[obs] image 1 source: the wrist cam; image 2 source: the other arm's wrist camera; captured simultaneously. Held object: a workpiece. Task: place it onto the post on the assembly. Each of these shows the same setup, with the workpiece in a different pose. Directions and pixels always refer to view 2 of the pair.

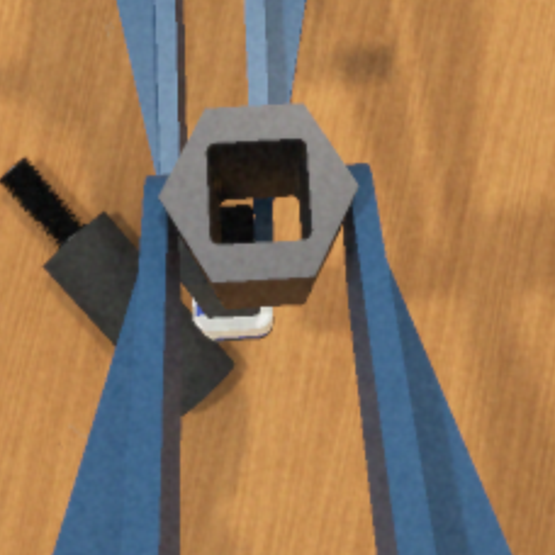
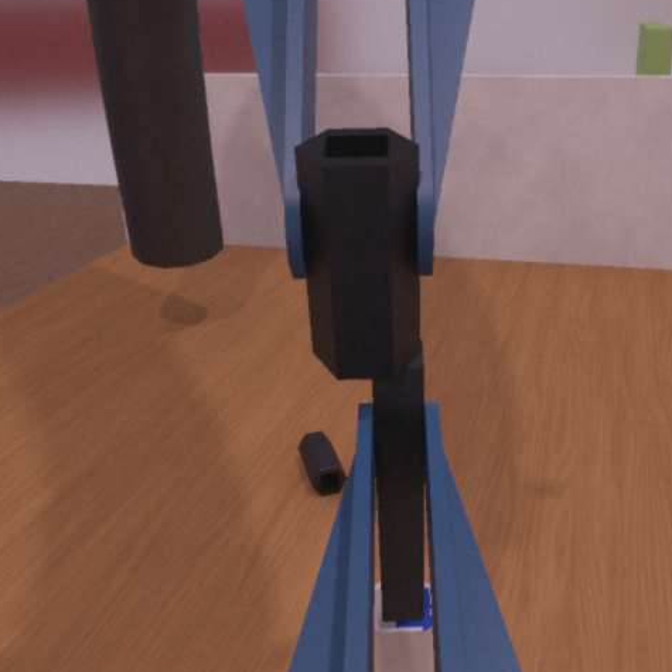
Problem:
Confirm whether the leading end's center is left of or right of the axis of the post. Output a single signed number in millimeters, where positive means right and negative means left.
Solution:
-5.6
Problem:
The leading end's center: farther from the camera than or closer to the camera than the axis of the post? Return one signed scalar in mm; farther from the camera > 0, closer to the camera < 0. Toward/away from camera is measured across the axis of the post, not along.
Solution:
-0.3
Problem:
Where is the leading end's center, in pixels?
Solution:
[366, 352]
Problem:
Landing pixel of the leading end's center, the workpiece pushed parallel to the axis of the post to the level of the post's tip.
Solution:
[366, 355]

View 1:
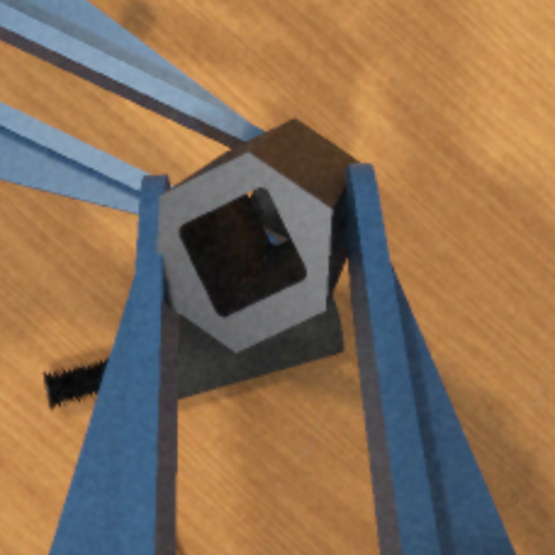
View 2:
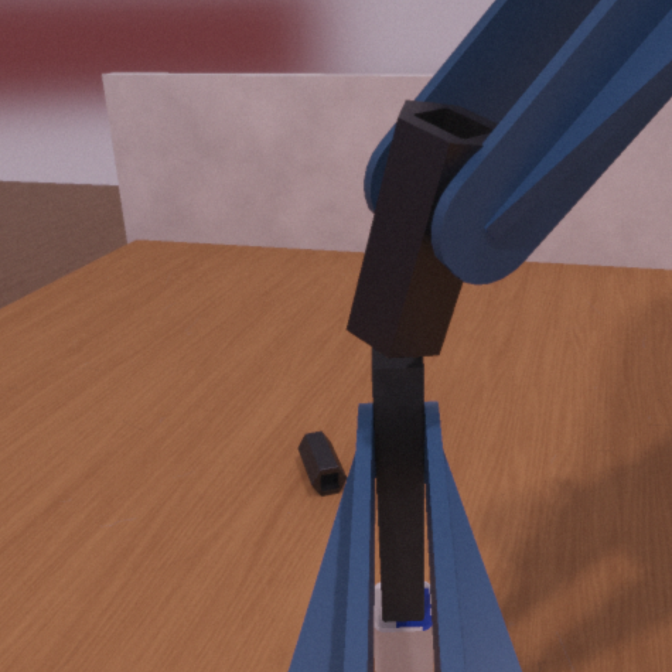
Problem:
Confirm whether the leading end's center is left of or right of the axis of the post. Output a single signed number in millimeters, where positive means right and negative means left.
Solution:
-0.1
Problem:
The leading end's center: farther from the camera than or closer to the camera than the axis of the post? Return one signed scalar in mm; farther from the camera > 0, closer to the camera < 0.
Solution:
0.1
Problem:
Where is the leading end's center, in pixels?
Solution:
[396, 329]
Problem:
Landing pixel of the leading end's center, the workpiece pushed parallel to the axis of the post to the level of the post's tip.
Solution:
[396, 352]

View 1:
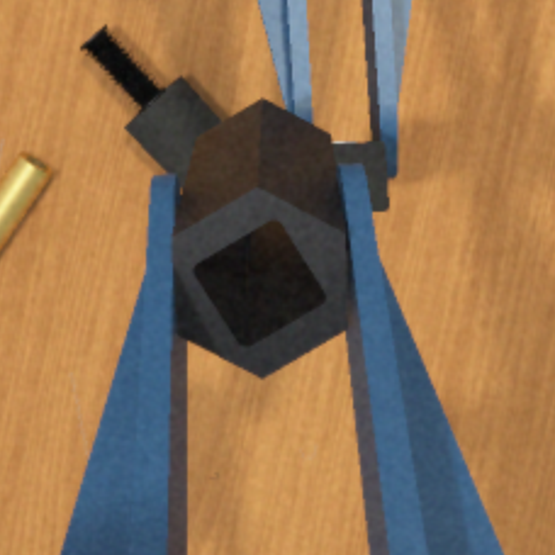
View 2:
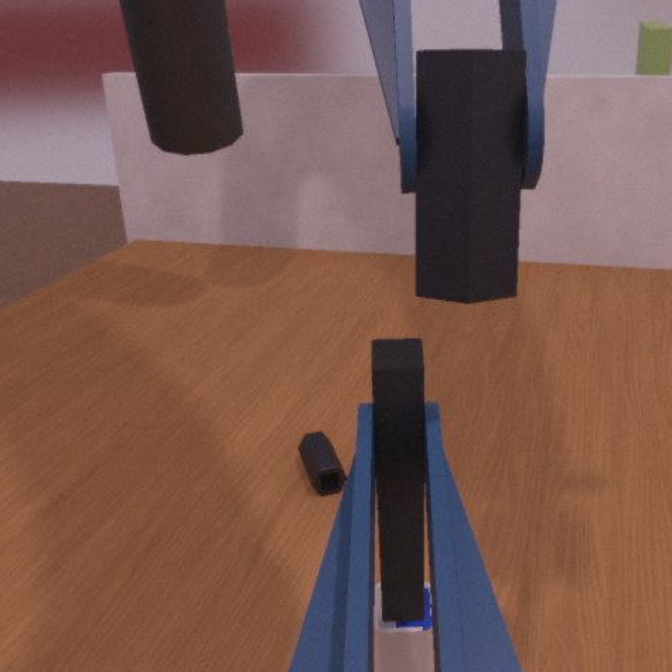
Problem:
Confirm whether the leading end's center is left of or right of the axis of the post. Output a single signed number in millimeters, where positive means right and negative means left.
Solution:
11.9
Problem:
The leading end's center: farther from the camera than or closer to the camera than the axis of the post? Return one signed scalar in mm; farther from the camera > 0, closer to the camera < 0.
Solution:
-0.6
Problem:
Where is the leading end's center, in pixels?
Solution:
[464, 290]
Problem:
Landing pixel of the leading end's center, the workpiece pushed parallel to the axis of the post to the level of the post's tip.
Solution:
[462, 355]

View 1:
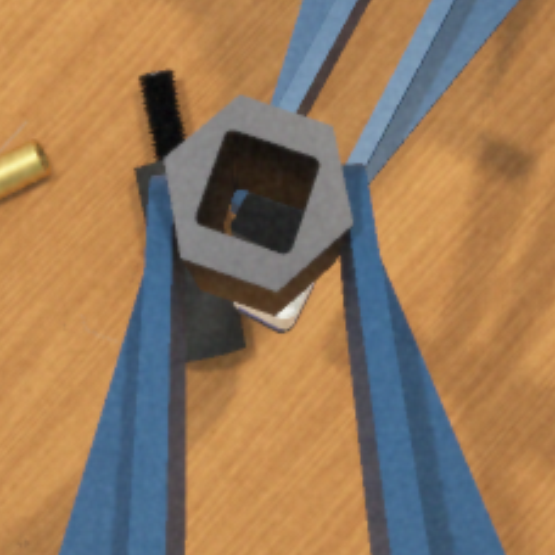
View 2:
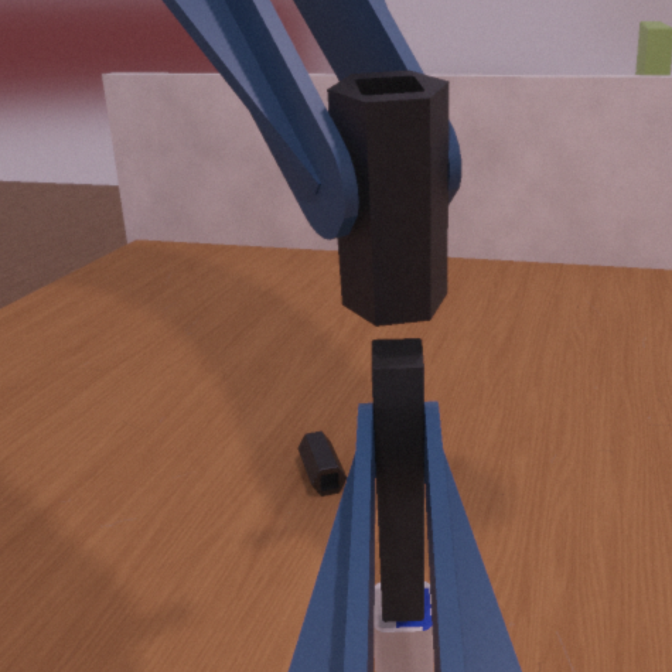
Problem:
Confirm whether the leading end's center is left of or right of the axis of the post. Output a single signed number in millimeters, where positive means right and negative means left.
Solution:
-0.1
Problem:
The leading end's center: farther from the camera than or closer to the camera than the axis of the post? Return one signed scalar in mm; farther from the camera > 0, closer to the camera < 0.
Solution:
4.8
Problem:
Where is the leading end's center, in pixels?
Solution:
[395, 300]
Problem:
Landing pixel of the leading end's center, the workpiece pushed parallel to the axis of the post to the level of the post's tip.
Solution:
[396, 338]

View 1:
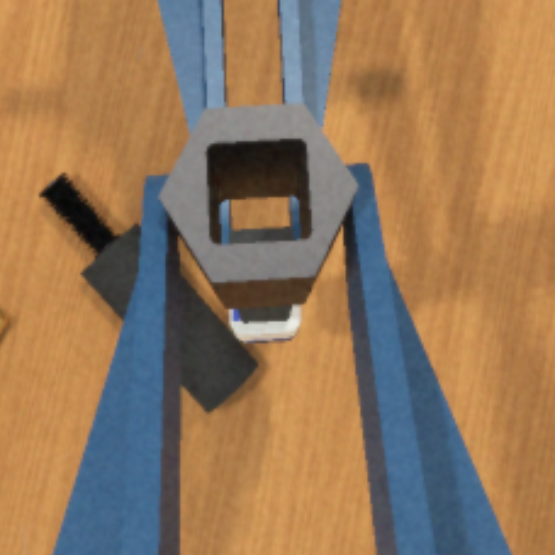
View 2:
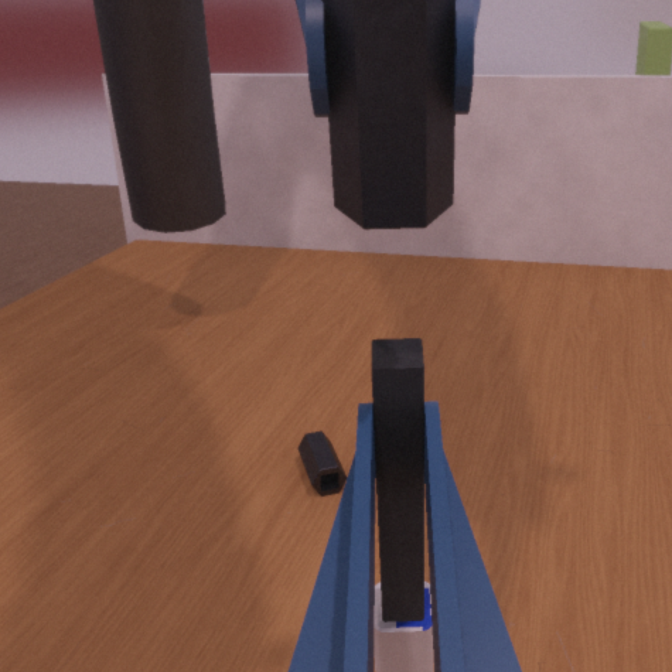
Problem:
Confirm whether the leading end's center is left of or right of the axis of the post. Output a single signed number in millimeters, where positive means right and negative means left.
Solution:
0.0
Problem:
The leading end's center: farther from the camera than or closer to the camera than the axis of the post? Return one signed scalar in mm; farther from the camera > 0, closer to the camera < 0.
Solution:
0.0
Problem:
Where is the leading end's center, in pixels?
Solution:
[393, 207]
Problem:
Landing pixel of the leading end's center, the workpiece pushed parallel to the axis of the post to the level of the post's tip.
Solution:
[397, 353]
